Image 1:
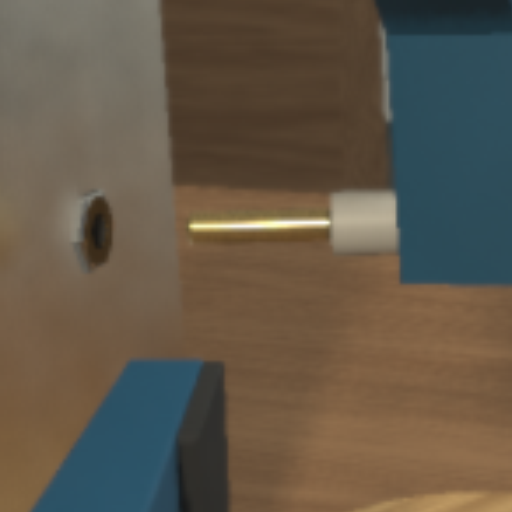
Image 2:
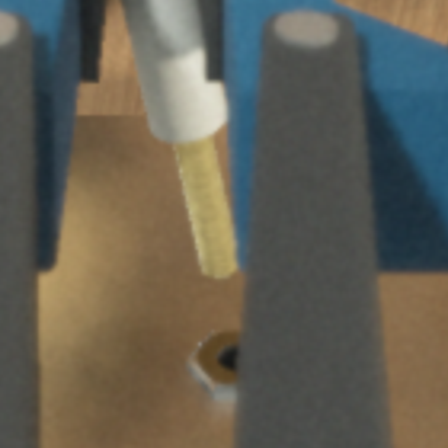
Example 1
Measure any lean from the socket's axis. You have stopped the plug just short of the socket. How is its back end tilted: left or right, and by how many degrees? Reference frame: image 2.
Left, 11°
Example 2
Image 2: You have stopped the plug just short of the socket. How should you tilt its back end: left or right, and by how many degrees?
Right, 11°
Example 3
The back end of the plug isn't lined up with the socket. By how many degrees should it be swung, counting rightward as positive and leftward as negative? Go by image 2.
+11°
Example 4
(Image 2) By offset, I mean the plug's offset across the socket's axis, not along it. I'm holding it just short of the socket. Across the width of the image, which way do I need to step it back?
To the right.
